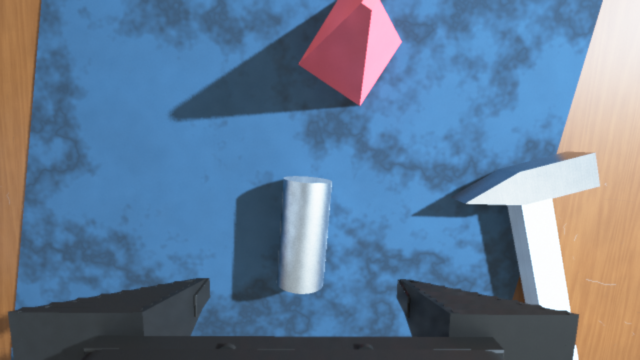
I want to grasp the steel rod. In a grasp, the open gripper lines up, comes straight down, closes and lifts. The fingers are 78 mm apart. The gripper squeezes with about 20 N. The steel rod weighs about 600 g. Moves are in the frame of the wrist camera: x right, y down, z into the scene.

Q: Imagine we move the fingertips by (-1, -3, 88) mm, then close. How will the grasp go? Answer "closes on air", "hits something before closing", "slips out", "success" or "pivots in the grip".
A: slips out
